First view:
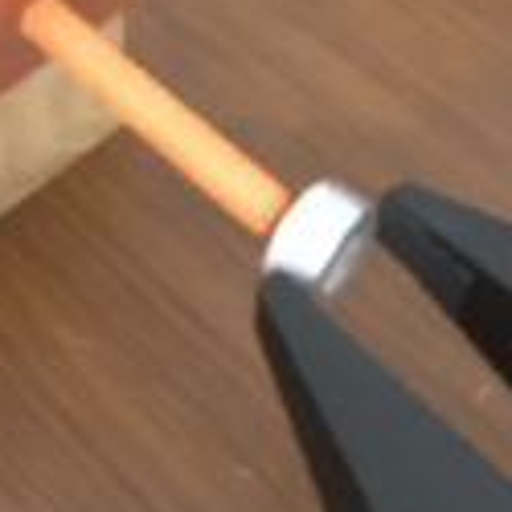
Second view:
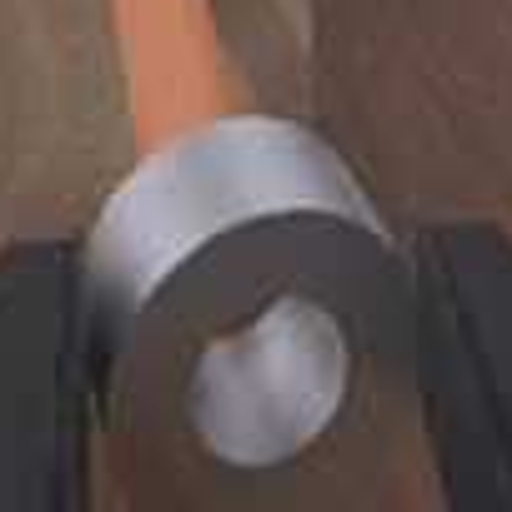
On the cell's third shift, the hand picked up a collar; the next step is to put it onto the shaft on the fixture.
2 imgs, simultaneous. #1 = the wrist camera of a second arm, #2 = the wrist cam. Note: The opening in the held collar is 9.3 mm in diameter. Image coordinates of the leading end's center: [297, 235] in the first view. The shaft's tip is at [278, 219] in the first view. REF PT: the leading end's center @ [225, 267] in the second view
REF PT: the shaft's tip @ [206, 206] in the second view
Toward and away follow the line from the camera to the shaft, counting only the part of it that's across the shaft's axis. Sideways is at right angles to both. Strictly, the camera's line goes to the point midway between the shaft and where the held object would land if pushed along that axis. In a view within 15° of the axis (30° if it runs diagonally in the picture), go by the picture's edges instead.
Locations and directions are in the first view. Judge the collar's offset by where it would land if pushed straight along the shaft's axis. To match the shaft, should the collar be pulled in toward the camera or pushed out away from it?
Pulled in

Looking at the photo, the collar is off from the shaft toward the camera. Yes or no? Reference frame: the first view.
No

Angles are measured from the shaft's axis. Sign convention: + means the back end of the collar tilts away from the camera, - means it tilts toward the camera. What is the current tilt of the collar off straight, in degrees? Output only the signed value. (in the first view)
+2.6

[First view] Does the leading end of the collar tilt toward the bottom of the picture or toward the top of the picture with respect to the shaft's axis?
down

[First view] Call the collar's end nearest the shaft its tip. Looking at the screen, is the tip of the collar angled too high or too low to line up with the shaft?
Too low
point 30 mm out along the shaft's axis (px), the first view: [436, 353]
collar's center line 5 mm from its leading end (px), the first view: [324, 253]
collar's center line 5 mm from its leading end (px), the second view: [252, 335]
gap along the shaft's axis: 0.34 cm
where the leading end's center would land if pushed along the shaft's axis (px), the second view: [215, 223]
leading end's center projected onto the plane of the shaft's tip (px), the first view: [280, 221]

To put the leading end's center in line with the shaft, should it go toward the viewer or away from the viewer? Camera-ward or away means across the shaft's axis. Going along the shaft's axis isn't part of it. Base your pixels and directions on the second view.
toward
